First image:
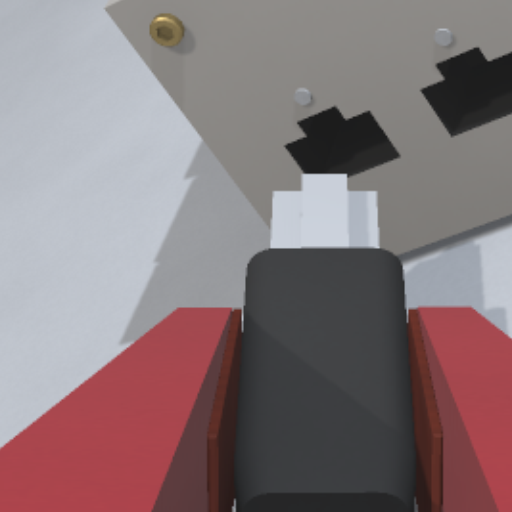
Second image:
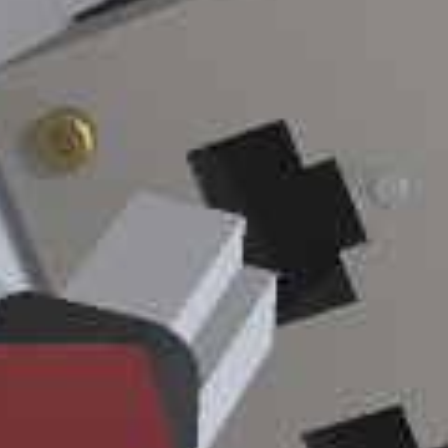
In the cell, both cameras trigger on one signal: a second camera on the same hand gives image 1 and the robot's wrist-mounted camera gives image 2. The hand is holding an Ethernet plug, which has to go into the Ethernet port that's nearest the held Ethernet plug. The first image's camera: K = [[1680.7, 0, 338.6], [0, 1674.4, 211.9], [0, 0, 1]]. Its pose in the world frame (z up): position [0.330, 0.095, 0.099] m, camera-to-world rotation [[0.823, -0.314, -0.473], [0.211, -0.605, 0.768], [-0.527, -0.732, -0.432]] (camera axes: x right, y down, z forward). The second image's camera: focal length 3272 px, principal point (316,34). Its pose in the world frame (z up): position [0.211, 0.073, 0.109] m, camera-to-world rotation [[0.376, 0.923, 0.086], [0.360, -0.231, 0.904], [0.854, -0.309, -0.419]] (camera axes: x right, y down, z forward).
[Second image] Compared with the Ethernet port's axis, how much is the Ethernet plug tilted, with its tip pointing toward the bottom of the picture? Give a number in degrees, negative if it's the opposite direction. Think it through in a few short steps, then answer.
Tip at (187,284)
10 mm back along its center line: (126,375)
If it were straight, that would be at (117,338)
The difference has a component of 38.1 px toward the bottom of the picture
At about 16.82 px/mm, that's 38.1 / 16.82 = 2.3 mm
Its rear end leans asin(2.3 / 10) = 13° that way, so its tip points toward the top of the picture
Answer: -13

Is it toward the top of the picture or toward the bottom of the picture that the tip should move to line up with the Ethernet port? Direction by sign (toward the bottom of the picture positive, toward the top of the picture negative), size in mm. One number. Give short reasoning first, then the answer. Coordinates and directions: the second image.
Tip at (187,284), Ethernet port at (271,226)
Gap along the axis ≈ 11.3 mm
Pushed straight in, it lands at (260,230)
Its miss has a component of 4.6 px toward the bottom of the picture
Scale that way ≈ 15.42 px/mm
Offset = 4.6 / 15.42 = 0.3 mm
Answer: -0.3

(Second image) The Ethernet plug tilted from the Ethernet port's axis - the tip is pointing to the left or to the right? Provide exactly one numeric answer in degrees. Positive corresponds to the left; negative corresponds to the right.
+2

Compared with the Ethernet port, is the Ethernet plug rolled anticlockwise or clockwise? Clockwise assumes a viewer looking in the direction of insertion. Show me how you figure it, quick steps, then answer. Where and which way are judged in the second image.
Across its tip, its midline runs from (118,267) to (258,302)
Matched to the Ethernet port, that would run from (127,303) to (249,265)
So it's rolled about 32° clockwise
Answer: clockwise

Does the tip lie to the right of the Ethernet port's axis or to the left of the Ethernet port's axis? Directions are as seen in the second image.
left

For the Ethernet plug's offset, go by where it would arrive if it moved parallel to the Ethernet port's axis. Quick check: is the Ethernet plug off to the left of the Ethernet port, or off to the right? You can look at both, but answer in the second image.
It's off to the left.
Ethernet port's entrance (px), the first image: (342,151)
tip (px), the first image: (324,213)
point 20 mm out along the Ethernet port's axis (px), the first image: (303,256)
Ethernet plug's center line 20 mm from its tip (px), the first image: (324,321)
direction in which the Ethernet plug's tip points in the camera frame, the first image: [-0.01, -0.56, 0.83]
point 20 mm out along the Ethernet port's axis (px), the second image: (138,327)
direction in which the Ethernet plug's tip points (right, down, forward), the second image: [0.31, -0.45, 0.84]
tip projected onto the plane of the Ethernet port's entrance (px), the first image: (345,156)

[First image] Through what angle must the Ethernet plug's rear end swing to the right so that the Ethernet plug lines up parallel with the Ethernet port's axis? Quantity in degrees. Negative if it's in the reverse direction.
-11

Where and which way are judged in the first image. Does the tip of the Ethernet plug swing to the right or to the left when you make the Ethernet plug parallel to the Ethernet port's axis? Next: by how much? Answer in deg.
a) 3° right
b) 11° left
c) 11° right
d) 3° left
c
